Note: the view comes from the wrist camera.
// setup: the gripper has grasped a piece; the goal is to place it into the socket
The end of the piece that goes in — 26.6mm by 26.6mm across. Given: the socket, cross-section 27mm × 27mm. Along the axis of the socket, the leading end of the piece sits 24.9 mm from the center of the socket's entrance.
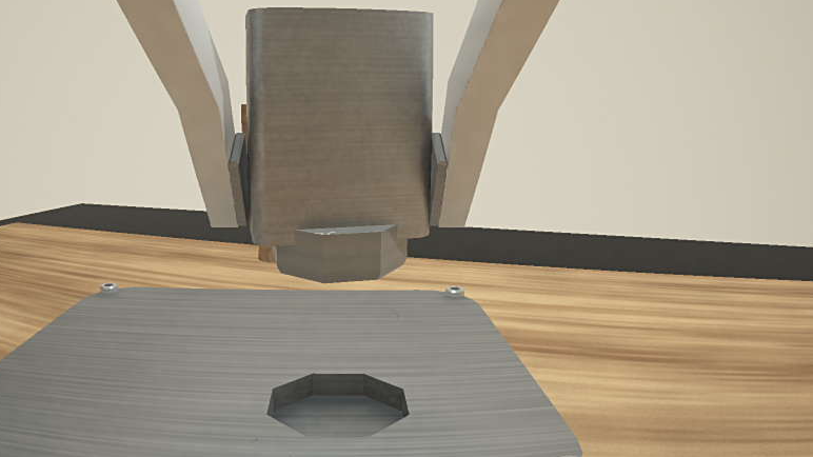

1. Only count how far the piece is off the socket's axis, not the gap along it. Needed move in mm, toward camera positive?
15.5 mm
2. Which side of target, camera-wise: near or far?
Far.
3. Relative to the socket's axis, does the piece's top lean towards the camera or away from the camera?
Towards
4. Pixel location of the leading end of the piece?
(338, 261)
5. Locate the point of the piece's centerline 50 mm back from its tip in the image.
(338, 17)
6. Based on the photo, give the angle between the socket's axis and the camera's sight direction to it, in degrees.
62.4 deg
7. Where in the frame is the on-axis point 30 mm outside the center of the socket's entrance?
(338, 254)
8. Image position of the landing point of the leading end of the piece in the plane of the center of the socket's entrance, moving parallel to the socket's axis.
(337, 369)
